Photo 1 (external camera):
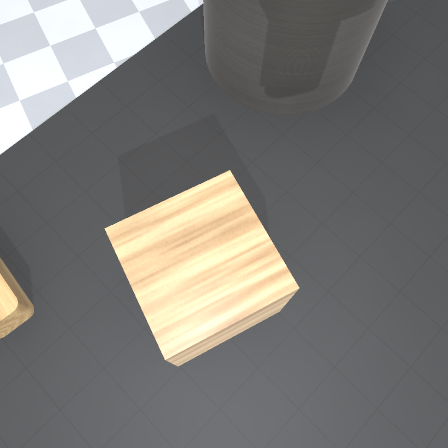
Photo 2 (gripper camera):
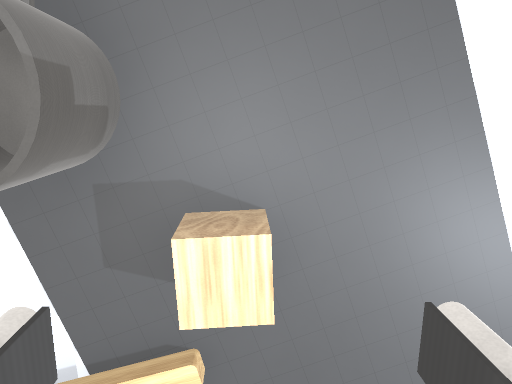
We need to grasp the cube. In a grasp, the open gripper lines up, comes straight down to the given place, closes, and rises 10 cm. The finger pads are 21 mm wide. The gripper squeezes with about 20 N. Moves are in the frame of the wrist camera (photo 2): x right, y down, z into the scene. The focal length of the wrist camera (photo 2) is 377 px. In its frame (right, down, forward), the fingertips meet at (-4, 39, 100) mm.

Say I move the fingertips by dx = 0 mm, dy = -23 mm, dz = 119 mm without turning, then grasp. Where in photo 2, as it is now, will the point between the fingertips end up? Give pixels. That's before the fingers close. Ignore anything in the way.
(248, 219)

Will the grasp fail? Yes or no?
No
